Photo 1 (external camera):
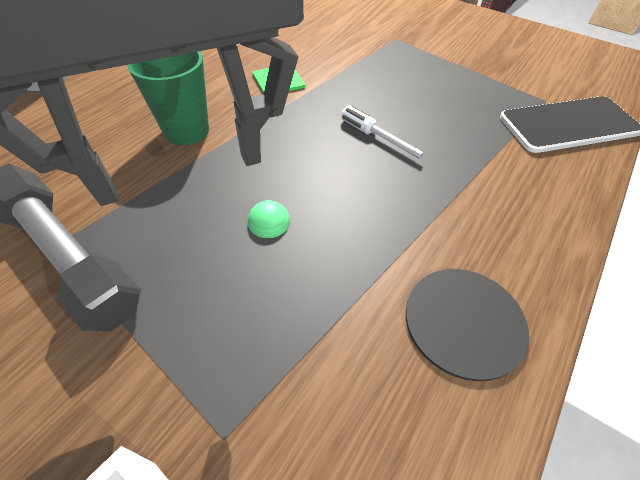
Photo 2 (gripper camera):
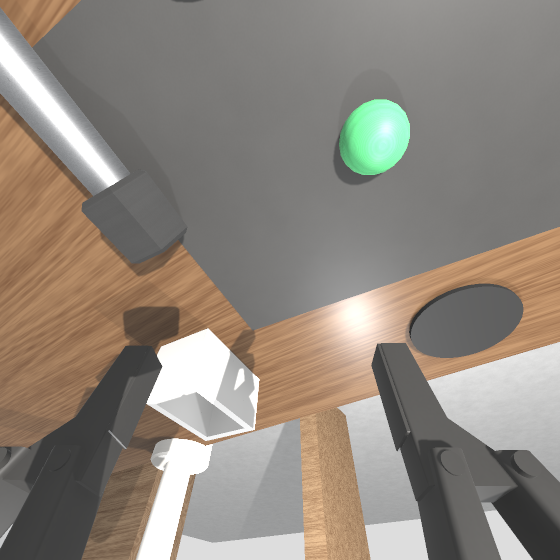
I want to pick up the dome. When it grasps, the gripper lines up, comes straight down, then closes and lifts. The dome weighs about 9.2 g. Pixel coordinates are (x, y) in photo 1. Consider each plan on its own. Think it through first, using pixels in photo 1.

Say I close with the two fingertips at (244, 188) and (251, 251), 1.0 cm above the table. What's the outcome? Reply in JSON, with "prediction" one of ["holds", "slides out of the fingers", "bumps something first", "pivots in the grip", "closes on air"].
Way in: clear.
The fingers overlap it by 0.5 cm from their tips.
They meet a corner or a slope.
That's too steep for friction to hold.
Answer: {"prediction": "slides out of the fingers"}

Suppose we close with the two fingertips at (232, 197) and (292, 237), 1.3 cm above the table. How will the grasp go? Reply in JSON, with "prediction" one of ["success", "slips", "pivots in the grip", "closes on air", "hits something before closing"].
Way in: clear.
The fingers overlap it by 0.6 cm from their tips.
They meet a corner or a slope.
That's too steep for friction to hold.
Answer: {"prediction": "slips"}
